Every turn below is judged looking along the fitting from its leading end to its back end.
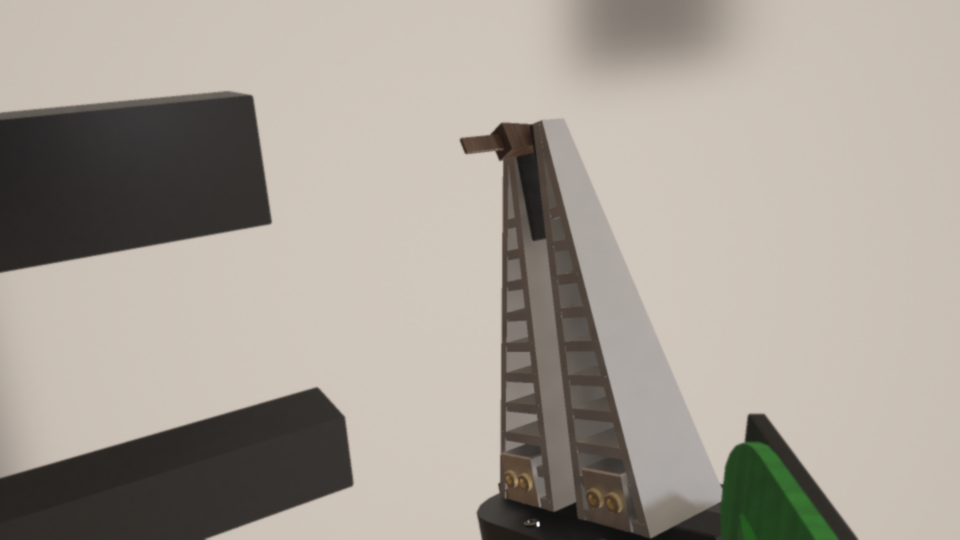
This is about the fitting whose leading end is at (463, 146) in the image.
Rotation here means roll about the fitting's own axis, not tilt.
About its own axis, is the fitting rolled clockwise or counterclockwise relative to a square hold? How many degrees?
counterclockwise, 17 degrees
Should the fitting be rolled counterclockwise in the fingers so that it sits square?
no
